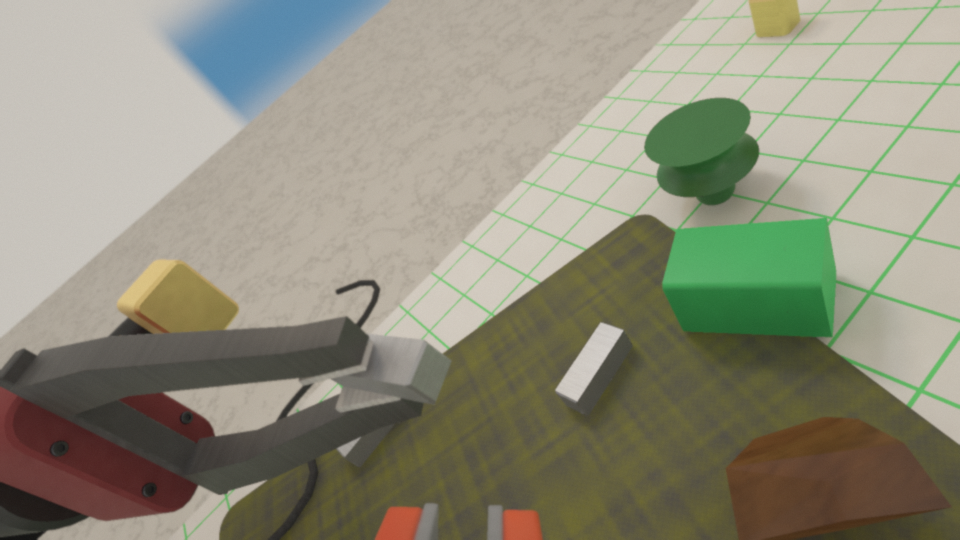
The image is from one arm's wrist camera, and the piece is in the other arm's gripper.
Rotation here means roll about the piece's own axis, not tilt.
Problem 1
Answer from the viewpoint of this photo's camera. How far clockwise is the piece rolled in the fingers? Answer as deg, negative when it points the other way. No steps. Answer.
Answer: -7

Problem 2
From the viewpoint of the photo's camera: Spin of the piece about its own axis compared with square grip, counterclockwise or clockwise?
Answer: Counterclockwise

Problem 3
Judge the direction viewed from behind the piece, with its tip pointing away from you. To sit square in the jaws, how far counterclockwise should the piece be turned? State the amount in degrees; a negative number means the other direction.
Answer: 7

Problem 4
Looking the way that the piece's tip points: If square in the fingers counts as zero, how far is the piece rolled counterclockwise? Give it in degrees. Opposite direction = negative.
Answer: -7
